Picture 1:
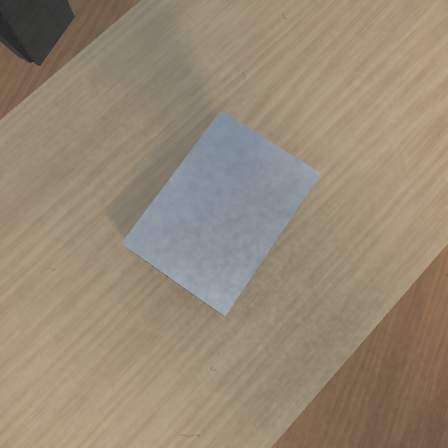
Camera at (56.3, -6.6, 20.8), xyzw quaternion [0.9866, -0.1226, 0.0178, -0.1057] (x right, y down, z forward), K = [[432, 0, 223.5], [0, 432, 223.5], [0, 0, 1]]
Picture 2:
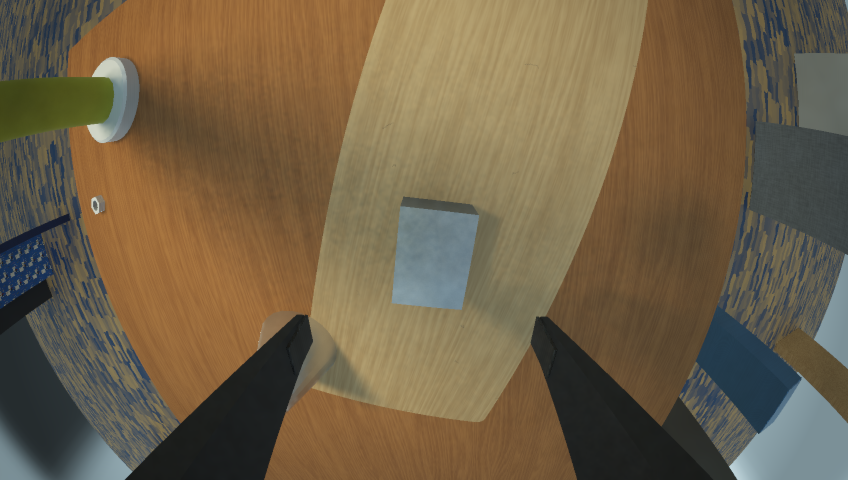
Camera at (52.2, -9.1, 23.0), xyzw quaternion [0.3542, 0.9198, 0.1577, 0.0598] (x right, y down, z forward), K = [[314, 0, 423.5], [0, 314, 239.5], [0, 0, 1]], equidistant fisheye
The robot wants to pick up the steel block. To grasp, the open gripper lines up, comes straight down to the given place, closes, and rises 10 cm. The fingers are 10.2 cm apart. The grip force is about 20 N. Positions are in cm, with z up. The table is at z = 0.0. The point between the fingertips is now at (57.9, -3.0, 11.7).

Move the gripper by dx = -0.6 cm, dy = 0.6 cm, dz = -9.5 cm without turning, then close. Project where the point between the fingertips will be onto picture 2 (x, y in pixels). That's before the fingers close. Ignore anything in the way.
(434, 254)

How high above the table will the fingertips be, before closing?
2.2 cm

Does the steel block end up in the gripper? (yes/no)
yes

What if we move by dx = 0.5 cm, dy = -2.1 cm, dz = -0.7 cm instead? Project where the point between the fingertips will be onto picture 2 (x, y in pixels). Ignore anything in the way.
(381, 300)

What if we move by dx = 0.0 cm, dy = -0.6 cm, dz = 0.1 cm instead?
(413, 326)

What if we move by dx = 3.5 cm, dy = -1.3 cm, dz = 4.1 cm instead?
(326, 421)

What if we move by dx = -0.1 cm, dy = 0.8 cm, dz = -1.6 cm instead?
(434, 322)

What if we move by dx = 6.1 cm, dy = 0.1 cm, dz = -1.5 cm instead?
(342, 374)

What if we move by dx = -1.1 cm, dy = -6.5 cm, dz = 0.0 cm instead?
(328, 209)

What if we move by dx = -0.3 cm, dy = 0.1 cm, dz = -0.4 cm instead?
(428, 326)

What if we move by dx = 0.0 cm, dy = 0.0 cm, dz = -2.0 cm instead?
(422, 309)
